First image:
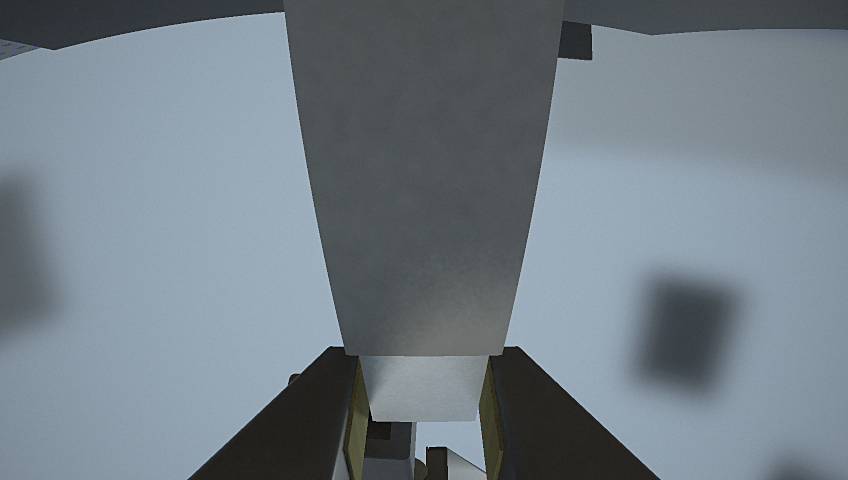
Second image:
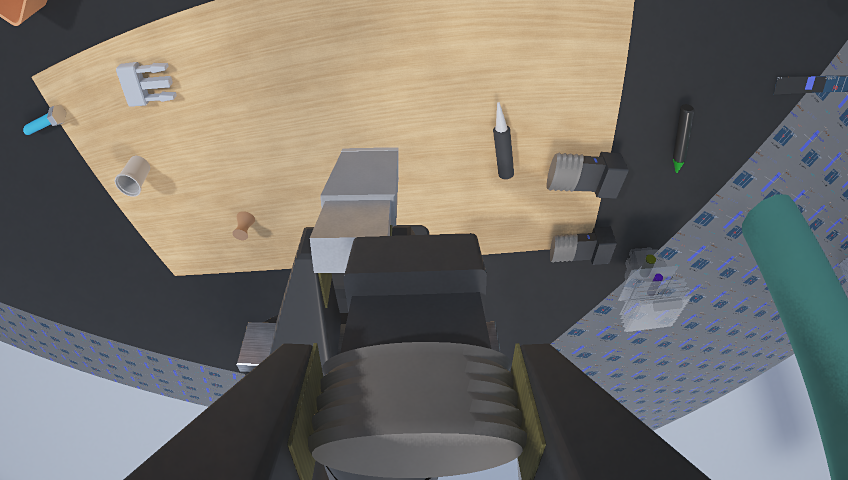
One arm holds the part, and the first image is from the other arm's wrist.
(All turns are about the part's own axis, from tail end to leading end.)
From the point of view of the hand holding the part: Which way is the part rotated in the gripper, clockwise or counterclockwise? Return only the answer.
Counterclockwise
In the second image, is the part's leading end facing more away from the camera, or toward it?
Away
